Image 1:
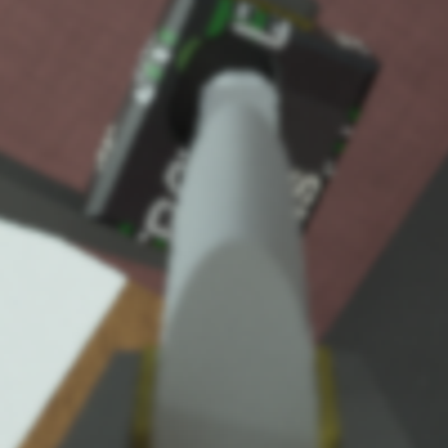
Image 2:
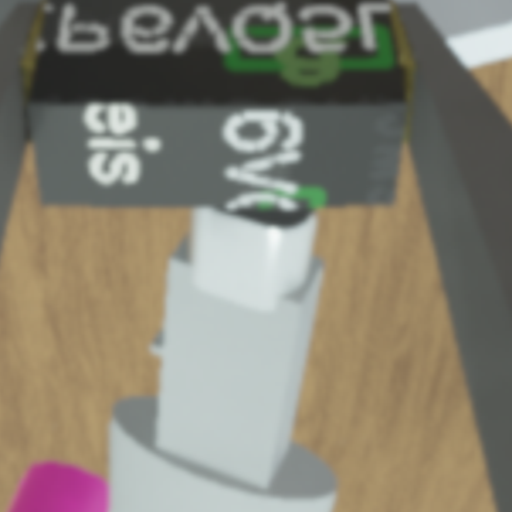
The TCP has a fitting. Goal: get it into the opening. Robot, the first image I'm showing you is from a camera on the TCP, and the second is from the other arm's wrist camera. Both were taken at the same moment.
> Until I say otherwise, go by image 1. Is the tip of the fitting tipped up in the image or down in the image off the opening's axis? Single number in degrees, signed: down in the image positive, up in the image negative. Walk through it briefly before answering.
Tip at (238, 126)
50 mm back along its center line: (237, 251)
If it were straight, that would be at (278, 234)
The difference has a component of 16.9 px down in the image
At about 8.45 px/mm, that's 16.9 / 8.45 = 2.0 mm
Its back end leans asin(2.0 / 50) = 2° that way, so its tip points up in the image
Answer: -2
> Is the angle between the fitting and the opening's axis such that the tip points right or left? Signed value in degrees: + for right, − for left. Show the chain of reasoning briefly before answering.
Tip at (238, 126)
50 mm back along its center line: (237, 251)
If it were straight, that would be at (278, 234)
The difference has a component of 40.2 px left
At about 8.89 px/mm, that's 40.2 / 8.89 = 4.5 mm
Its back end leans asin(4.5 / 50) = 5° that way, so its tip points right
Answer: 5
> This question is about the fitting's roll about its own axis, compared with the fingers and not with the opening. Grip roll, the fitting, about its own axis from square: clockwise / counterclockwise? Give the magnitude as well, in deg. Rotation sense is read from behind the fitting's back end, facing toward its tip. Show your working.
Across its tip, its midline runs from (203, 126) to (273, 126)
Square in the fingers, that would run from (203, 126) to (273, 126)
So it's rolled about 0°
Answer: 0°
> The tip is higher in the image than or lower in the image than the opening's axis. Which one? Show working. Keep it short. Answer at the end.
Tip at (238, 126), opening at (222, 98)
Gap along the axis ≈ 10.7 mm
Pushed straight in, it lands at (232, 109)
Its miss has a component of 11.2 px down in the image
Scale that way ≈ 6.51 px/mm
Offset = 11.2 / 6.51 = 1.7 mm
Answer: Lower
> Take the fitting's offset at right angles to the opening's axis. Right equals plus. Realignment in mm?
-1.5 mm
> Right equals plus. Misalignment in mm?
1.5 mm
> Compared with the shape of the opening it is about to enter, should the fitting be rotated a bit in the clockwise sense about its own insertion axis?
Yes
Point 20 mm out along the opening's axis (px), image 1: (233, 130)
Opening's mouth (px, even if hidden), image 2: (266, 146)
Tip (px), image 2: (256, 195)
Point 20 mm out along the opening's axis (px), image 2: (262, 254)
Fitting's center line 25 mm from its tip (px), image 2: (239, 323)
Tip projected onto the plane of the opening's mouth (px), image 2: (257, 134)
